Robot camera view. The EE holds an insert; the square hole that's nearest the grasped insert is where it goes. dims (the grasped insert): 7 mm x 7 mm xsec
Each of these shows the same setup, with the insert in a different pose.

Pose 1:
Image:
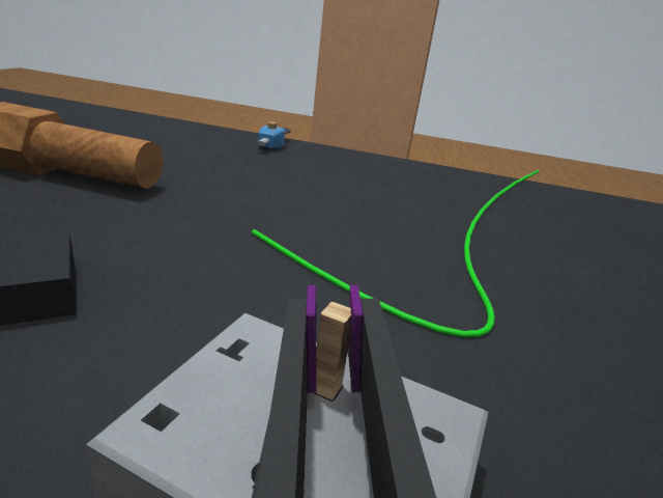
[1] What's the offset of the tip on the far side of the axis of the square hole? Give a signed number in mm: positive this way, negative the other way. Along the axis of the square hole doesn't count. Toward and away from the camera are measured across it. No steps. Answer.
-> 0

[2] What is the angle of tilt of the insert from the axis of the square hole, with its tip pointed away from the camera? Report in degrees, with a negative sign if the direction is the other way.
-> 0.0

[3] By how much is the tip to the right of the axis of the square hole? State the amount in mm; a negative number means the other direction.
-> 0
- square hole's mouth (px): (326, 388)
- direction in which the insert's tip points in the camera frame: [-0.12, 0.89, 0.45]

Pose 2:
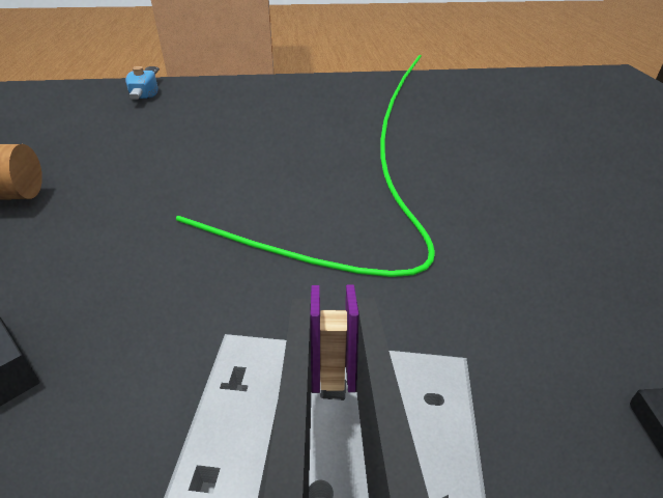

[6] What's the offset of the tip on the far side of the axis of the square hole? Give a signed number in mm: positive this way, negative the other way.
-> -4

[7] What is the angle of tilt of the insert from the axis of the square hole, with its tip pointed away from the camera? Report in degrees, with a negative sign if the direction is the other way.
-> -0.2

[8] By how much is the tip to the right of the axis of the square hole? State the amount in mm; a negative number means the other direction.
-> 0
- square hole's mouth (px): (333, 388)
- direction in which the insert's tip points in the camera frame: [-0.01, 0.77, 0.64]

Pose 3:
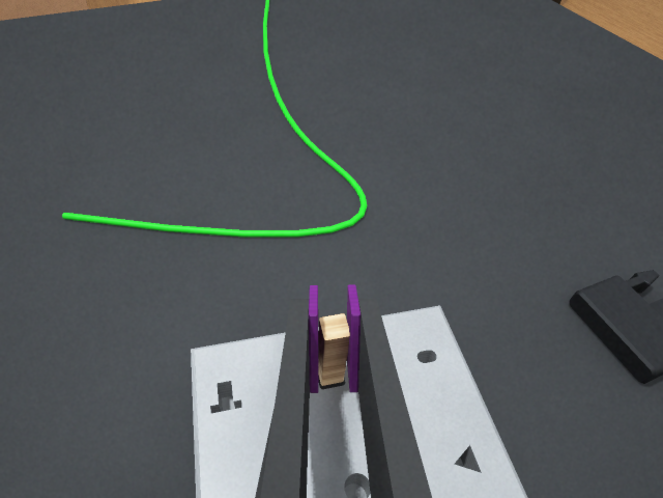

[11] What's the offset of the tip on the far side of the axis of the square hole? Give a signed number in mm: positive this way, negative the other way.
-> 0

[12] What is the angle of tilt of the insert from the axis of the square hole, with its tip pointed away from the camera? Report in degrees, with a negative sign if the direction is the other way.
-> -0.3

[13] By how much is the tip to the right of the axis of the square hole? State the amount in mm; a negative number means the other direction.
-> 0
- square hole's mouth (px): (330, 375)
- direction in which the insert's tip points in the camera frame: [-0.05, 0.66, 0.75]

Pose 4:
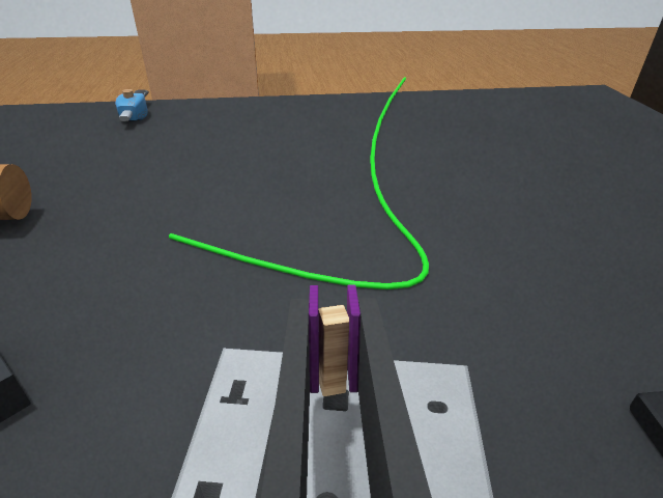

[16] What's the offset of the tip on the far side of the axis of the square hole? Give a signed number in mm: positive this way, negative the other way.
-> -4

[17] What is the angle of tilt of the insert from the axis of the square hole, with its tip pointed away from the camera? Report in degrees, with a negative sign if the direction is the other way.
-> -5.2

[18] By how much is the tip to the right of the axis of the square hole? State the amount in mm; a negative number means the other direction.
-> -1
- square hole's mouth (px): (335, 399)
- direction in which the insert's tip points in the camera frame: [-0.02, 0.85, 0.53]
